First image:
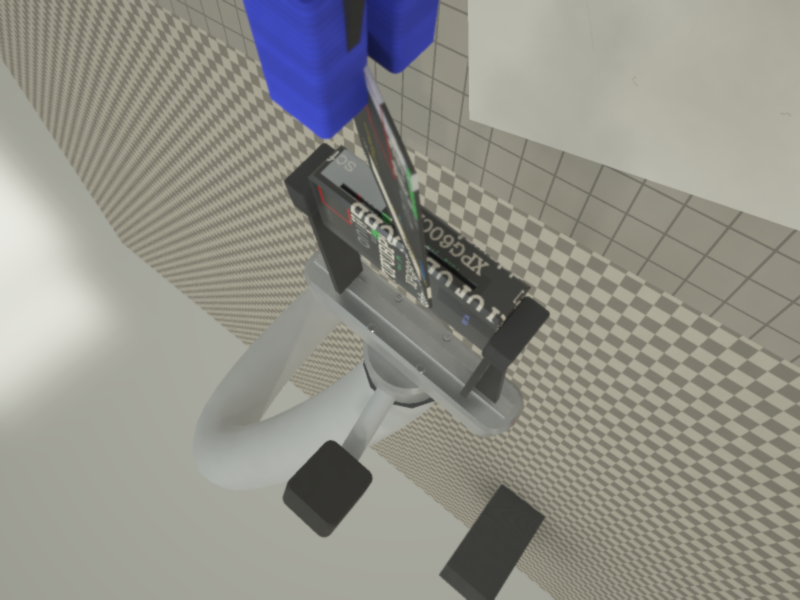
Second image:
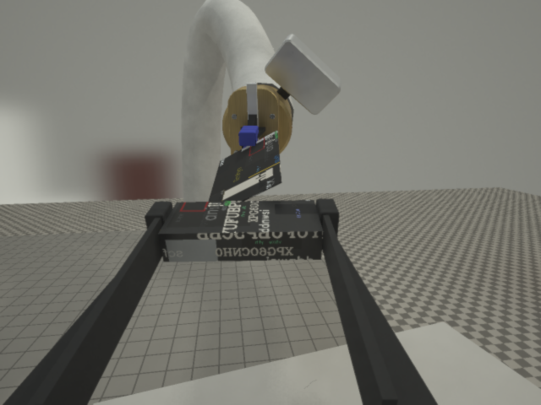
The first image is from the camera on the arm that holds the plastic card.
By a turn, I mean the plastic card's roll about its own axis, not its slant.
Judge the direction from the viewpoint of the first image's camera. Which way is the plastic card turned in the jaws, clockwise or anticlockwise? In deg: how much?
Clockwise, 28°
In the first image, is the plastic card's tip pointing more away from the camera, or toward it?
Away
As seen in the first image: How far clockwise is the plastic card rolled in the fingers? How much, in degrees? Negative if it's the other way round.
28
